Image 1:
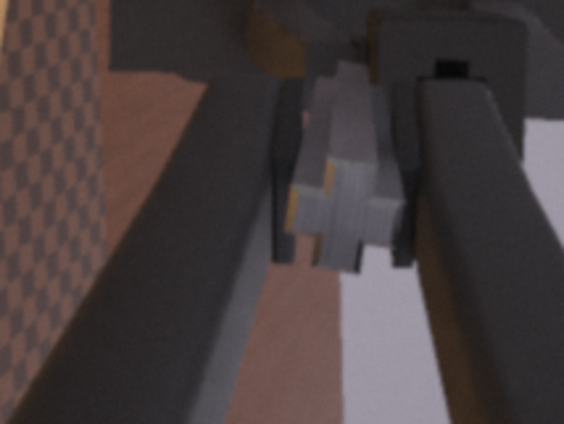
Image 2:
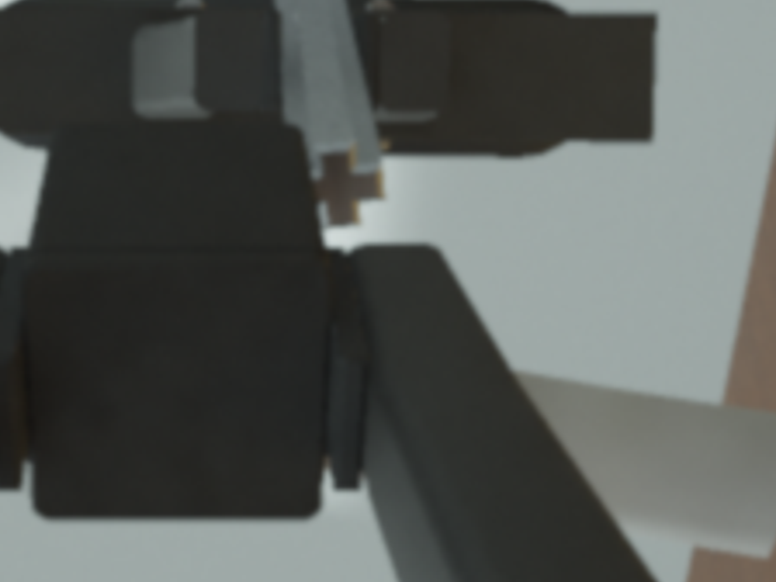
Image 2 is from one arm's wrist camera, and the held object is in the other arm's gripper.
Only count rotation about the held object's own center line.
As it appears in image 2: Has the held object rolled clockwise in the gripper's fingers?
No
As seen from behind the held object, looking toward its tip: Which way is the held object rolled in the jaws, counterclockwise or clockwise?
Clockwise
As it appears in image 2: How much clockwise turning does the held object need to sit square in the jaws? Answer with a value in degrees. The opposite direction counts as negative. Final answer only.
+7.3
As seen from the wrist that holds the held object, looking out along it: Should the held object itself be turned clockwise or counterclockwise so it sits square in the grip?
Counterclockwise
